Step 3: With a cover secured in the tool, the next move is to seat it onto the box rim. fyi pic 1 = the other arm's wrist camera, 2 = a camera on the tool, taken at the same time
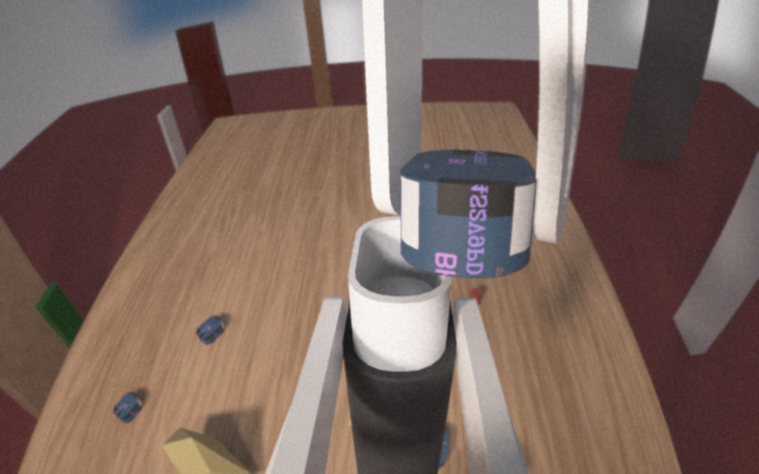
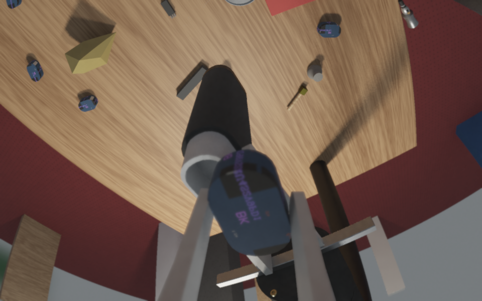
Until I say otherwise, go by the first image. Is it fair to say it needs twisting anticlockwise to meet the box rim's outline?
Yes
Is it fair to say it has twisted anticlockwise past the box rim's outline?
No
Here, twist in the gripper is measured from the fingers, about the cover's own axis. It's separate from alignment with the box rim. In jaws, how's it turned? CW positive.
-20°
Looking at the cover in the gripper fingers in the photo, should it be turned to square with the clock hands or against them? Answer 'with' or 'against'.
with
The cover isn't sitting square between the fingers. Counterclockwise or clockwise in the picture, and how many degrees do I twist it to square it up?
Clockwise, 20°
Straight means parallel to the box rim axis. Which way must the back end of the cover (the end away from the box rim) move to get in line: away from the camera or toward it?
Toward it
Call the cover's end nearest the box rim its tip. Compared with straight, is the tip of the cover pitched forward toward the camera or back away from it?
The tip is pitched forward toward the camera.
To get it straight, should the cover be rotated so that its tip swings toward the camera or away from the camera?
Away from the camera
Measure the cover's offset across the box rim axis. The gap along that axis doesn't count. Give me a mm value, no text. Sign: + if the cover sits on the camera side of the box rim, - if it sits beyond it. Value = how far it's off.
3.7
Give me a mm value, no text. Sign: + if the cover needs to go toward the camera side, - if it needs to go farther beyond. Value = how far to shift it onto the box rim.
-3.7
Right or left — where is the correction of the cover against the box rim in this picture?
Left
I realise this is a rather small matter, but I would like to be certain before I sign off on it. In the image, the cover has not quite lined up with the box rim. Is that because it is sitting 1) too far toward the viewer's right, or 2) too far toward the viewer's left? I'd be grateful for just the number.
1
